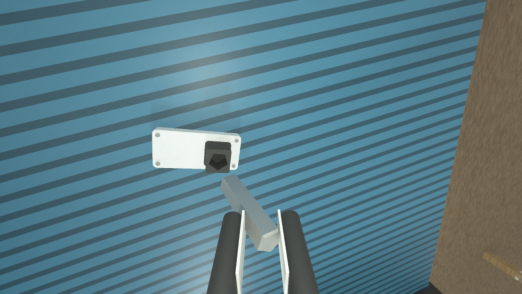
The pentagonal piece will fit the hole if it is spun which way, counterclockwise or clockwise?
clockwise
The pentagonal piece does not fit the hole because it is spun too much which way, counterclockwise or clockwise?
counterclockwise
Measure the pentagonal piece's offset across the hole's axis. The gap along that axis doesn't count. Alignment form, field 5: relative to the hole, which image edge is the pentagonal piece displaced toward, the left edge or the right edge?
Right edge
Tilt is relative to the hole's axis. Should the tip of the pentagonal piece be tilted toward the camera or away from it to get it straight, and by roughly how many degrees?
Away from the camera, 5°
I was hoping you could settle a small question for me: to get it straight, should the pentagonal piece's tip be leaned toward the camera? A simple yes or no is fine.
No
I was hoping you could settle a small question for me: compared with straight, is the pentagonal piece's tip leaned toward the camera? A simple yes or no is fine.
Yes
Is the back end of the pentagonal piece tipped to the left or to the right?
right
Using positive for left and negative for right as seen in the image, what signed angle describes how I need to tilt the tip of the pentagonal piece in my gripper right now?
-14°
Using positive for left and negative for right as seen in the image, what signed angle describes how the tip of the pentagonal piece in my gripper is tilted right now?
14°
